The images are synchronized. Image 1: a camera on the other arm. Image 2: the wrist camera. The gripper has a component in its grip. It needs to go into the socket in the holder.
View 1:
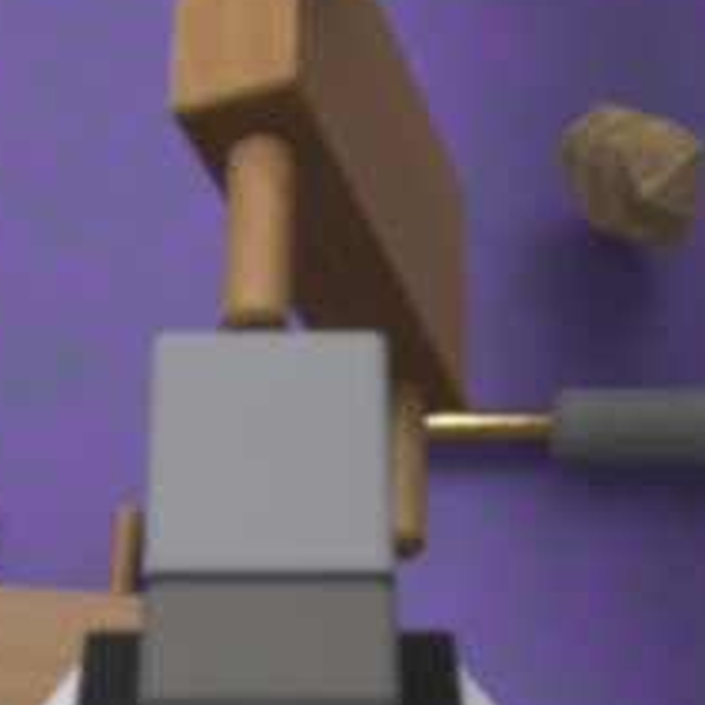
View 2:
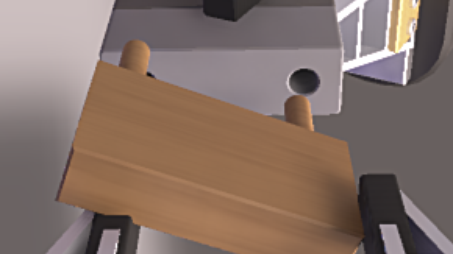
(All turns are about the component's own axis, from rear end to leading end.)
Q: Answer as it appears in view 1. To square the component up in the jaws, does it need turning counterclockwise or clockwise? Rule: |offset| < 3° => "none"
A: Clockwise

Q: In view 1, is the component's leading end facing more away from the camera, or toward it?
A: Toward
